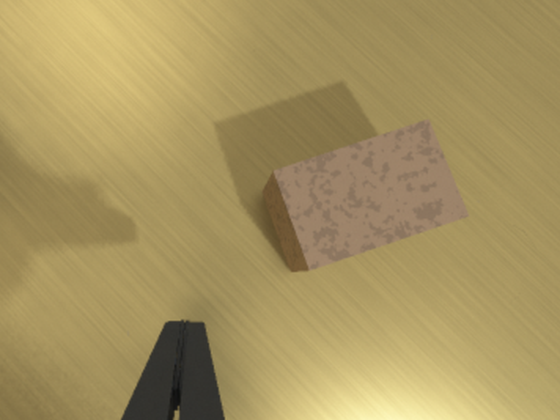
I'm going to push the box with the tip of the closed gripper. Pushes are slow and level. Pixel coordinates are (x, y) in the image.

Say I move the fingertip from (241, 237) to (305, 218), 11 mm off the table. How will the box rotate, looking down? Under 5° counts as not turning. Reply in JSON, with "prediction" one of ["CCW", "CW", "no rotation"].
{"prediction": "no rotation"}

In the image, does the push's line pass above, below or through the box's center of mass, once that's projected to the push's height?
Through it

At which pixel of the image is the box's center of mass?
(353, 202)

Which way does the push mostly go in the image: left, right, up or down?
right
